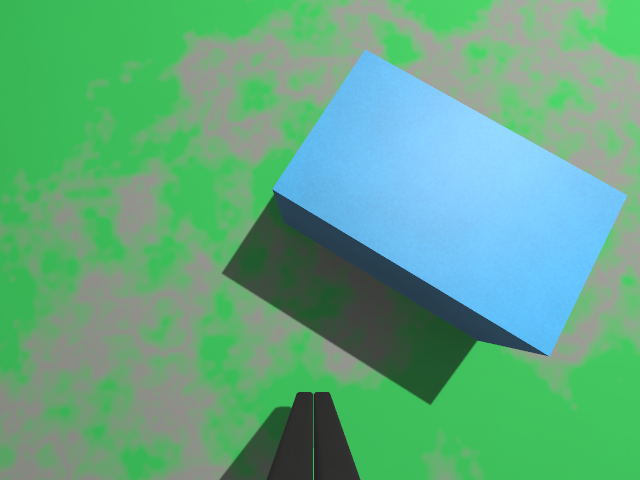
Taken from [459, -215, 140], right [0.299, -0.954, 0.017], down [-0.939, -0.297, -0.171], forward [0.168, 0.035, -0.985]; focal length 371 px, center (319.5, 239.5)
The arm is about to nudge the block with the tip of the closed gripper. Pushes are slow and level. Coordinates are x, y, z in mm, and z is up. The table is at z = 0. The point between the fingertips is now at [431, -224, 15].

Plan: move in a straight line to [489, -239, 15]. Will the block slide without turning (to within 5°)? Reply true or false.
true
